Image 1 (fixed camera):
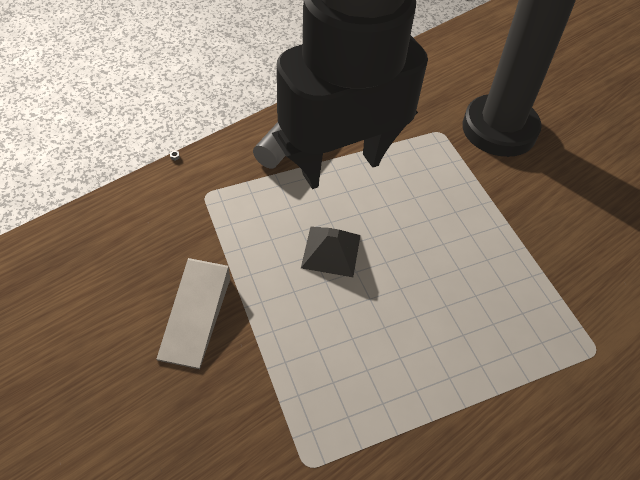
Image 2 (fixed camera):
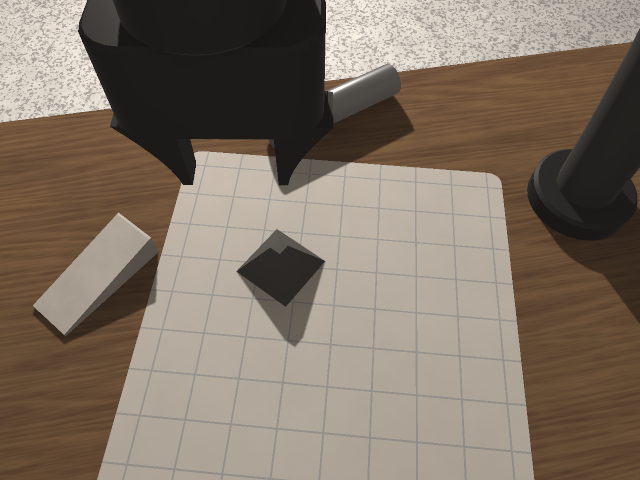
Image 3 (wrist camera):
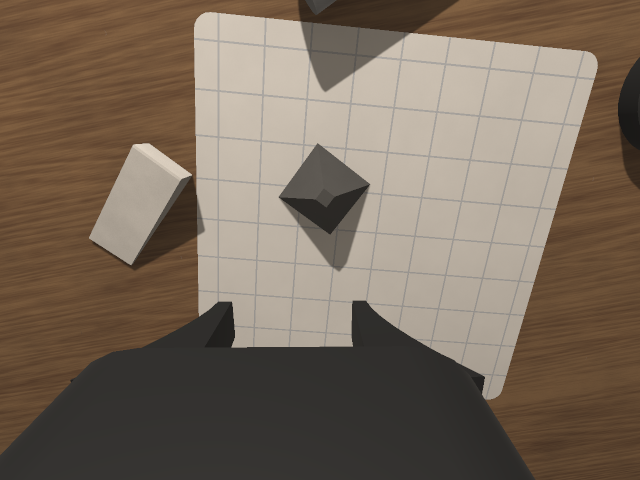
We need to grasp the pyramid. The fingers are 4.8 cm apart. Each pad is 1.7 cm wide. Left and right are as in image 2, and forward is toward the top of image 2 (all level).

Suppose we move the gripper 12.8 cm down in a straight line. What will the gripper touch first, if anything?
Nothing
